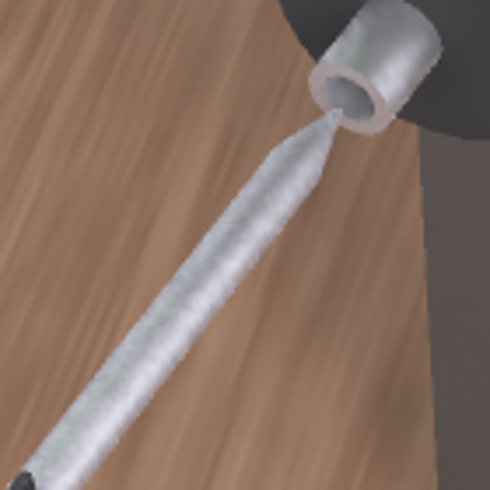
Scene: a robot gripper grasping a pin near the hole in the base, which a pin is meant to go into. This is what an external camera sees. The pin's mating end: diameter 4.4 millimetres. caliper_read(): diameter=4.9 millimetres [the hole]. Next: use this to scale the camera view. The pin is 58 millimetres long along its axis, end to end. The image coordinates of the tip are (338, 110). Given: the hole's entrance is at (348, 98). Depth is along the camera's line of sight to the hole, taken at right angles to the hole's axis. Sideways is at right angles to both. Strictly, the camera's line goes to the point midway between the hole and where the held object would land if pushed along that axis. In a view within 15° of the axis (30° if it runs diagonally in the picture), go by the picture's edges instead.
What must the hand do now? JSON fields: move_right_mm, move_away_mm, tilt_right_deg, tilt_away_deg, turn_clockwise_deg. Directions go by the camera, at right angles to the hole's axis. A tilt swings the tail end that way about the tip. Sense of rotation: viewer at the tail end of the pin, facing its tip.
{"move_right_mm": 0.1, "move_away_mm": 0.1, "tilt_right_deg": 0, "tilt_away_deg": 0, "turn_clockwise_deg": 0}

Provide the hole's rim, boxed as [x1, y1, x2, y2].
[322, 75, 375, 121]

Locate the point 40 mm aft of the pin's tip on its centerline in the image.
(62, 465)

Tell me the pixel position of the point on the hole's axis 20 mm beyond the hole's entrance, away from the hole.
(216, 266)

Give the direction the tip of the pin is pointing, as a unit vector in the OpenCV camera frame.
[0.46, -0.64, 0.62]

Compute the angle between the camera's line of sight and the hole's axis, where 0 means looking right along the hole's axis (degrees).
55°

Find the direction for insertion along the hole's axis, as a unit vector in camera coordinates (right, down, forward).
[0.47, -0.64, 0.61]

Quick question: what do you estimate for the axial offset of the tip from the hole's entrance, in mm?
1.6 mm

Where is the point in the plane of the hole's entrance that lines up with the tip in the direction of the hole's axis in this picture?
(348, 97)
